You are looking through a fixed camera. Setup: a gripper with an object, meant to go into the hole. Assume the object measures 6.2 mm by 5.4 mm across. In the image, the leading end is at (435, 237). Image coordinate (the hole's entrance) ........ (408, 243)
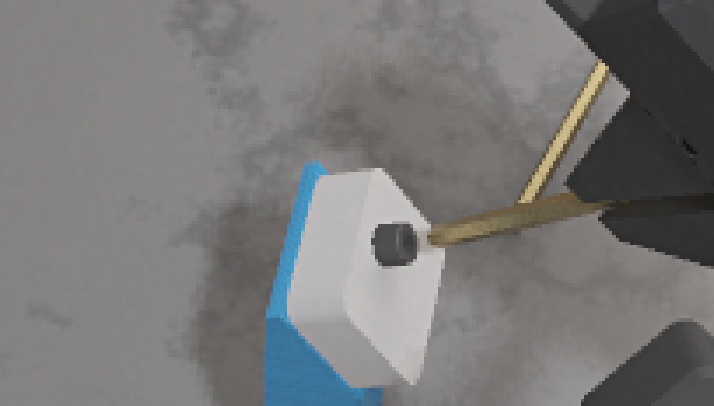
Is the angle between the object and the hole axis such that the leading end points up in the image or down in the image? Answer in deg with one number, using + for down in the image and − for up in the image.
4

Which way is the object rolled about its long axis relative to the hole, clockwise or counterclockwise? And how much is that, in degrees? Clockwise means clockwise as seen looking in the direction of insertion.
Can't tell exactly from this view: probably between 36° clockwise and 29° counterclockwise. A closer look or another angle would help.

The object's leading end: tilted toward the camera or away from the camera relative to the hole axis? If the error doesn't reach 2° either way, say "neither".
away

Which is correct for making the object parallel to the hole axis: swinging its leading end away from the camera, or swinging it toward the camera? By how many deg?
toward, 28°
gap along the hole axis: 7.6 mm
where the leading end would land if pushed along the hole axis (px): (409, 240)
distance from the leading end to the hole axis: 1.0 mm
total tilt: 29°
